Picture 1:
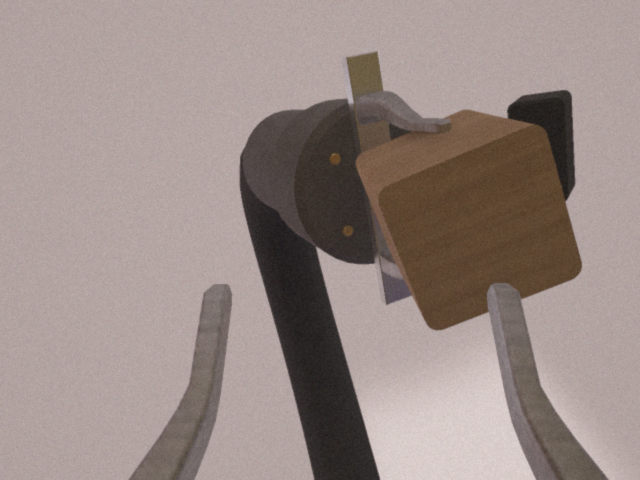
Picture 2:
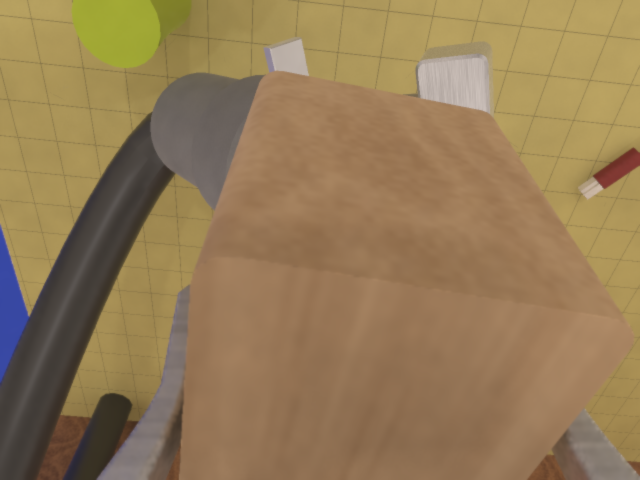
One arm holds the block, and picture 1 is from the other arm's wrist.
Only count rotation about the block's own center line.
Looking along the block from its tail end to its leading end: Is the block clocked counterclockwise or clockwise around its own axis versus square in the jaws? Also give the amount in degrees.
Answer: 12 degrees clockwise
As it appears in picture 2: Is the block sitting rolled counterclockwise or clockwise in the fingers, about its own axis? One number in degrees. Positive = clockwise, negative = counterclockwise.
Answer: 12
